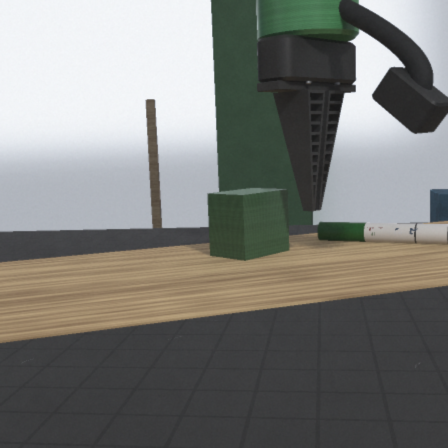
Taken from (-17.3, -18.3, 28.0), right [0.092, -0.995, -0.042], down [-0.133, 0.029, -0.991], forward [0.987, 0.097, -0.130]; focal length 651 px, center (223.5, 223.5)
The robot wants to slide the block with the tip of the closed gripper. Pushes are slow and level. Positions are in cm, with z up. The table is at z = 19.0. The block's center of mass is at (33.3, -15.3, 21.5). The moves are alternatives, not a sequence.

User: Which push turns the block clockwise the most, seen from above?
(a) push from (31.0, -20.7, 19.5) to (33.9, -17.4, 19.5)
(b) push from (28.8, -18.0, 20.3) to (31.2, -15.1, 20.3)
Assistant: (b)
